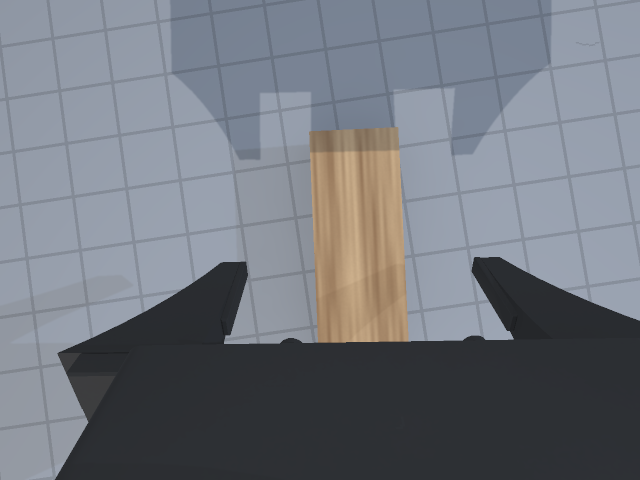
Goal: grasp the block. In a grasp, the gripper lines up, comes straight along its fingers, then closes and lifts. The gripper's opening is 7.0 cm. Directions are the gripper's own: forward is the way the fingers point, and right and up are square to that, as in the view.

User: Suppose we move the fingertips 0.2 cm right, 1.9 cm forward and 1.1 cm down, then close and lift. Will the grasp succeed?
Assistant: Yes.

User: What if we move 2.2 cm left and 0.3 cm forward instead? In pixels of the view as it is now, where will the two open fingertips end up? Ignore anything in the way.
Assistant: [181, 264] and [400, 260]

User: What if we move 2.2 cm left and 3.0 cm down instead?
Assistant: [195, 341] and [396, 338]

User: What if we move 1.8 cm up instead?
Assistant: [240, 215] and [481, 210]

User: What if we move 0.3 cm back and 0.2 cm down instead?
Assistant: [246, 277] and [474, 273]

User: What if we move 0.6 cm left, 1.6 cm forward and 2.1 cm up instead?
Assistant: [228, 187] and [445, 183]

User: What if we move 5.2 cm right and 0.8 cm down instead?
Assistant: [413, 286] and [634, 282]
